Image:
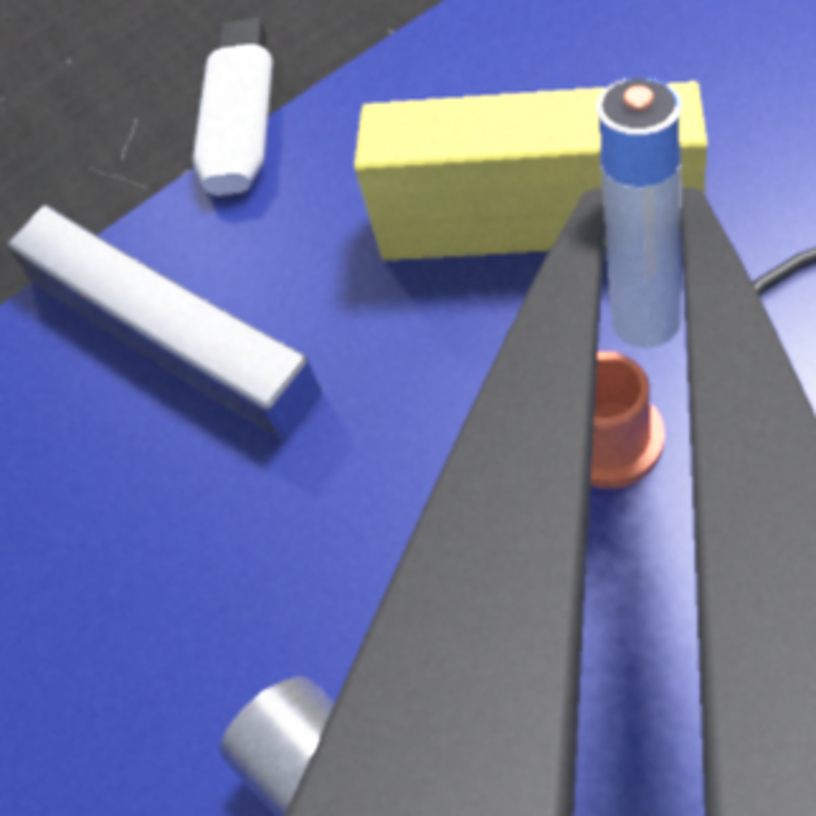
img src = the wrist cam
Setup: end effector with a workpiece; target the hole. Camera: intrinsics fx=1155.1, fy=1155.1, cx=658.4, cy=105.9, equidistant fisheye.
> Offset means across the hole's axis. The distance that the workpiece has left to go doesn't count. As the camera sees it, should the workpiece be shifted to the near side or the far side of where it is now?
the near side

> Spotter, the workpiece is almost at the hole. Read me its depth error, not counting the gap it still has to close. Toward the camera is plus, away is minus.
-5.5 mm

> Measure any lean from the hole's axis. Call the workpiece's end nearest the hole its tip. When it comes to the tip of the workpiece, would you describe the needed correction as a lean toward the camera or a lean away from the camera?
Away

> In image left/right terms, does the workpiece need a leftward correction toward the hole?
Yes

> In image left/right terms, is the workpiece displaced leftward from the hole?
No

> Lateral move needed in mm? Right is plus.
-6.9 mm
